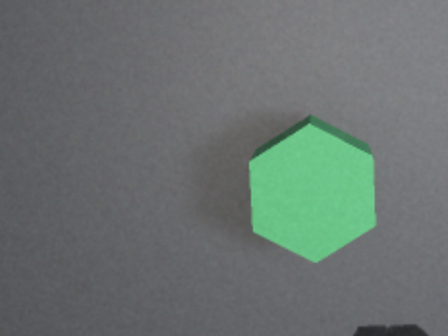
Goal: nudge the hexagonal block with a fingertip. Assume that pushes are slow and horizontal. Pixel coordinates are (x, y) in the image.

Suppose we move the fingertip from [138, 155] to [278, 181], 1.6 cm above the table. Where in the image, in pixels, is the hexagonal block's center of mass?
[313, 186]

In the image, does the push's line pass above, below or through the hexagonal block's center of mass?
Through it

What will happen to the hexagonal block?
It slides along with almost no turn.
